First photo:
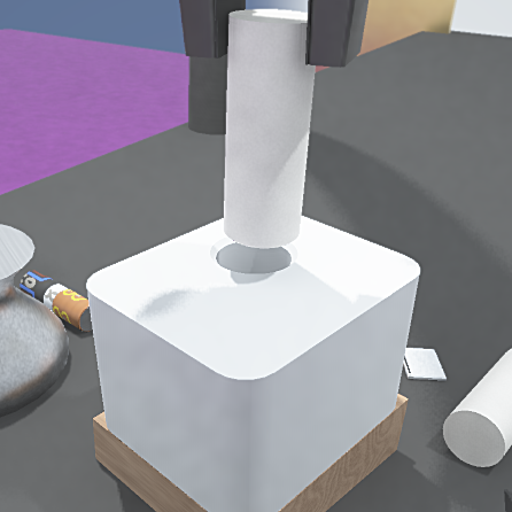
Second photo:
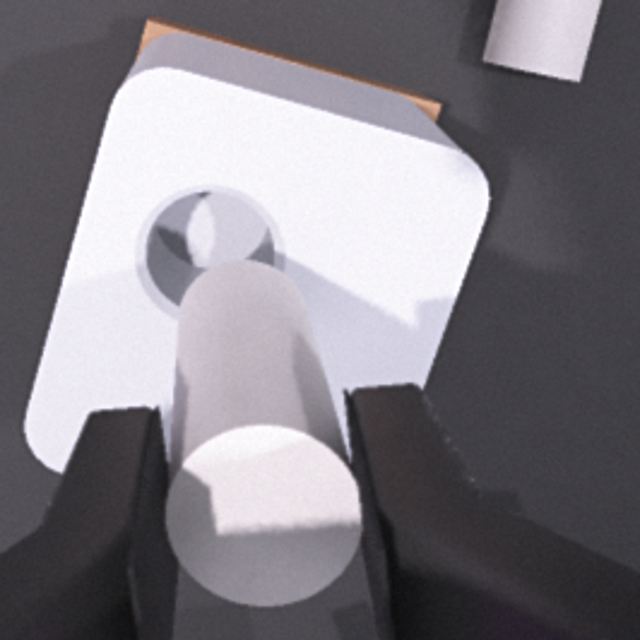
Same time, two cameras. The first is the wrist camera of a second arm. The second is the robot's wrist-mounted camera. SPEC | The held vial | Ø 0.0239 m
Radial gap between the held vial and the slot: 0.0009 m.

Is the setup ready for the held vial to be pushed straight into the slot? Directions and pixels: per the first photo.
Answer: No. Shift the held vial 2 mm to the left and 10 mm away from the viewer. Then guide it straight in.
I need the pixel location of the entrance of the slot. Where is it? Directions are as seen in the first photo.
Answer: (253, 252)
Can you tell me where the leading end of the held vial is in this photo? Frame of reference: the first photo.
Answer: (261, 232)
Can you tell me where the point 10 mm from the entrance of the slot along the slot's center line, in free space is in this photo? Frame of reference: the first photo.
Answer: (254, 225)
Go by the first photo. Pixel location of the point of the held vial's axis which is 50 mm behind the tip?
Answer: (271, 65)
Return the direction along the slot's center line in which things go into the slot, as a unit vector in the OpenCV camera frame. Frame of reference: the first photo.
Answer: [-0.01, 0.84, 0.54]
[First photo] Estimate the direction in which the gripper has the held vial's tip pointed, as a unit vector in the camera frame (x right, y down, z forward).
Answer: [-0.04, 0.85, 0.53]
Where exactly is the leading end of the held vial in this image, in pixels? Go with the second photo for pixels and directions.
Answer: (242, 320)
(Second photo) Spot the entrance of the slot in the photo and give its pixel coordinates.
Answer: (209, 257)
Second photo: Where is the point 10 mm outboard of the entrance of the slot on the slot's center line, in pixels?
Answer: (209, 275)
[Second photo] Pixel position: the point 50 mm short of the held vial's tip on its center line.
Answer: (258, 463)
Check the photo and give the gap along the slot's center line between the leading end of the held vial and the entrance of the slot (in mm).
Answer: 12 mm
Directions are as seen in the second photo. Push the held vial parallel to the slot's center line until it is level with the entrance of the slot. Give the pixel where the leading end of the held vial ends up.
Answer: (241, 295)
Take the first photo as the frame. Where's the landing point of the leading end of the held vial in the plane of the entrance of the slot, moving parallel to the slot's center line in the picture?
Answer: (260, 266)
